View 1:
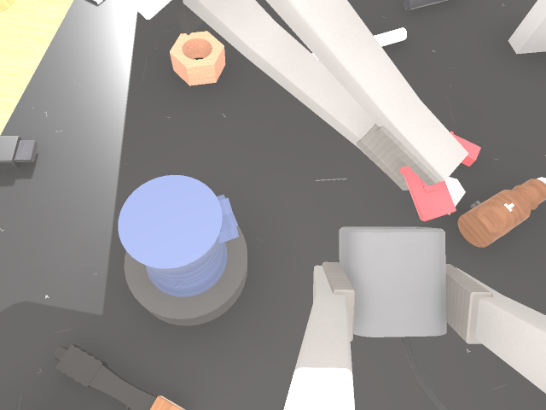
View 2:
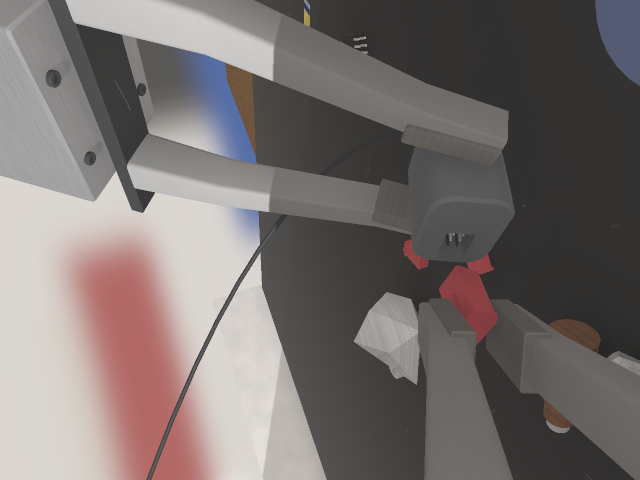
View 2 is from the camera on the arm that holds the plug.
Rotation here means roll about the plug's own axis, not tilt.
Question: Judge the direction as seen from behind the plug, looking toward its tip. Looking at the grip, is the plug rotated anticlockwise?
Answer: No
